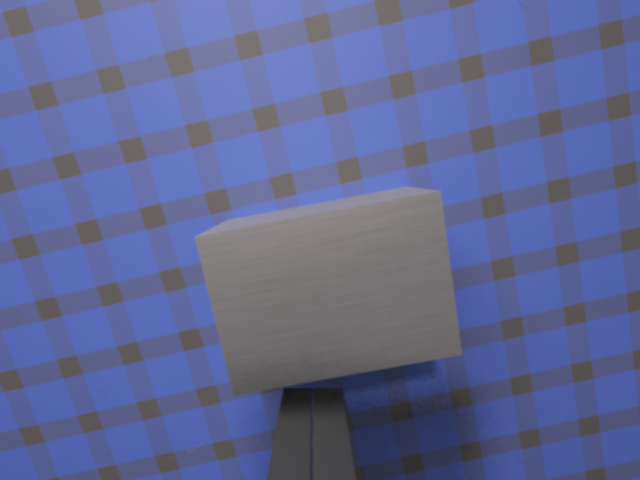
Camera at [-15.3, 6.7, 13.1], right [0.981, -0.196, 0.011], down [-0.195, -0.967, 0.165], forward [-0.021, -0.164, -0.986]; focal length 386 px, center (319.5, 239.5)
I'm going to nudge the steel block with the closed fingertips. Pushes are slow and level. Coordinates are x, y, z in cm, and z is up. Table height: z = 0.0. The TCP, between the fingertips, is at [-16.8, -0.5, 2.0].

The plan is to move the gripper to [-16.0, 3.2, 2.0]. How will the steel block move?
It slides, and turns clockwise by about 10° (seen from above).

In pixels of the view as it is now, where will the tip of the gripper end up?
[315, 297]

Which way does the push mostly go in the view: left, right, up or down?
up

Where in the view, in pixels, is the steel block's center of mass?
[329, 278]

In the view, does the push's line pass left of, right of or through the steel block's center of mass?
Left of it
